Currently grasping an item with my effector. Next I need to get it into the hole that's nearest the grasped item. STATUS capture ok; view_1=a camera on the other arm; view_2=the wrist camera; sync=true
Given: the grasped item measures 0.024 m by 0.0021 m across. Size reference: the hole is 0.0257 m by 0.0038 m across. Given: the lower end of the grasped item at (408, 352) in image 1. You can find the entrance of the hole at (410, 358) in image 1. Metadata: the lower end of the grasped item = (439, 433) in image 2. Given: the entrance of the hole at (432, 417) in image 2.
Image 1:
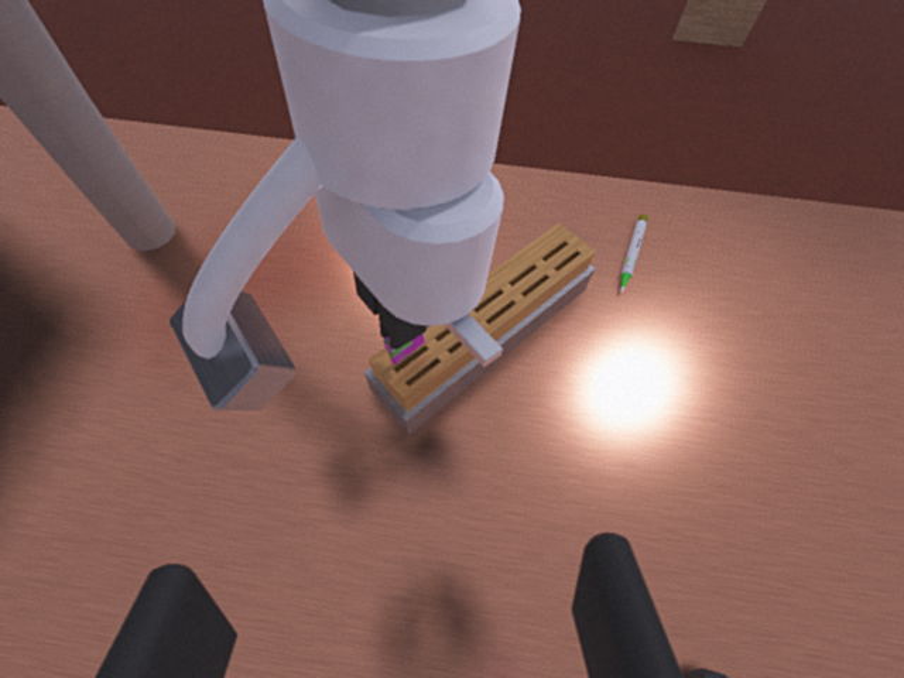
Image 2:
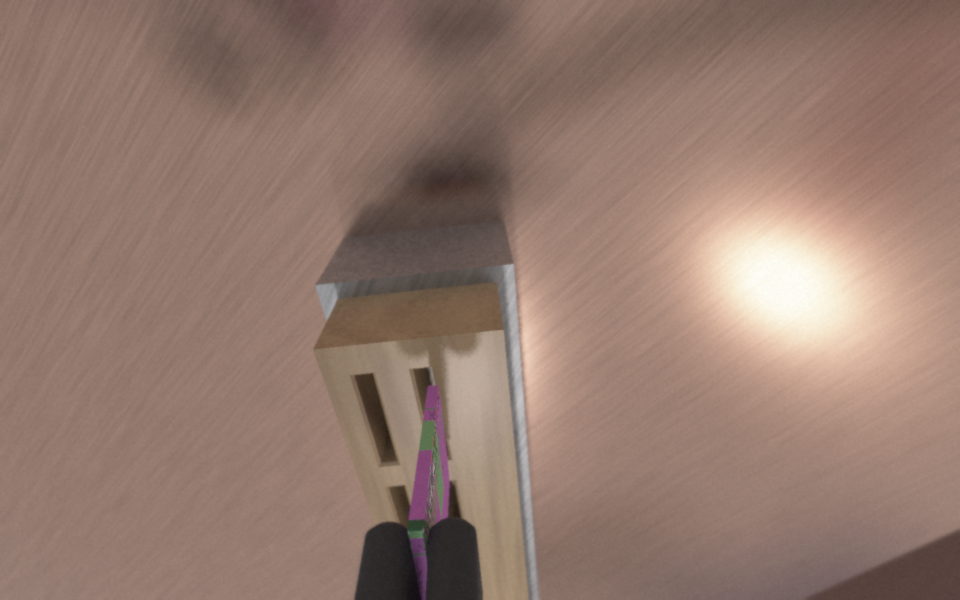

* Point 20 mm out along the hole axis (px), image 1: (409, 343)
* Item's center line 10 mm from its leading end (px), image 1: (406, 346)
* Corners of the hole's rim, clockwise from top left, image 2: (412, 370), (431, 368), (449, 458), (432, 459)
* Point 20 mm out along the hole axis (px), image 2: (425, 499)
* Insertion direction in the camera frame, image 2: [-0.04, -0.50, 0.87]
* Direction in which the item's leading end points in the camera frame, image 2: [-0.03, -0.42, 0.91]
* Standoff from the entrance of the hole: 4.9 mm
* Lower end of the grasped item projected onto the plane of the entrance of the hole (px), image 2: (440, 416)
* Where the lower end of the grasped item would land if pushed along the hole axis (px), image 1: (409, 356)

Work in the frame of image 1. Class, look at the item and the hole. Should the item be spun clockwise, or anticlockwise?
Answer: anticlockwise

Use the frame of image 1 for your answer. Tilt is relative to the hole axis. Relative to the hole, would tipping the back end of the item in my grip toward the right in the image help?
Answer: Yes

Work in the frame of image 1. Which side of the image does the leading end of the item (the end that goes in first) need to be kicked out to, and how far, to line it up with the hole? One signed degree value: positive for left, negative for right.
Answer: 4°

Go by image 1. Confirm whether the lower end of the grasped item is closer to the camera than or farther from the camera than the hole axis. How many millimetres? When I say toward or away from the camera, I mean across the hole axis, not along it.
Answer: Farther, 1.5 mm

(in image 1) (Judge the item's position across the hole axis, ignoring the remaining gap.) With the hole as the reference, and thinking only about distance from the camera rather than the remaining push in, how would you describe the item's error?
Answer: Further from the camera than the target

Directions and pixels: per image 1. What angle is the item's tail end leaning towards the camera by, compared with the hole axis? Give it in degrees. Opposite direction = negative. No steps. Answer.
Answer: 3

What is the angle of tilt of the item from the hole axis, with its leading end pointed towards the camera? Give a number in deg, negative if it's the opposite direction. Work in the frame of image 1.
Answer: -3

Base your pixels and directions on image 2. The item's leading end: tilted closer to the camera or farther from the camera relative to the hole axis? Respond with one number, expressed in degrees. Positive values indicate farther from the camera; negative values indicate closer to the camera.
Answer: 5

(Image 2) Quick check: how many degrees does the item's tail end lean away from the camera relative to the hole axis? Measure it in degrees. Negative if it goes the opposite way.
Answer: -5

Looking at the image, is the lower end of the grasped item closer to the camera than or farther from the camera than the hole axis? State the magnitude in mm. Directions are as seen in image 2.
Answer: Closer, 0.4 mm

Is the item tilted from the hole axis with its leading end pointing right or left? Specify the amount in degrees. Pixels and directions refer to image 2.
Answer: Right, 1 deg

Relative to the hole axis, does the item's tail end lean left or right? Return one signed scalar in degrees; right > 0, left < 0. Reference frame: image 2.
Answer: -1
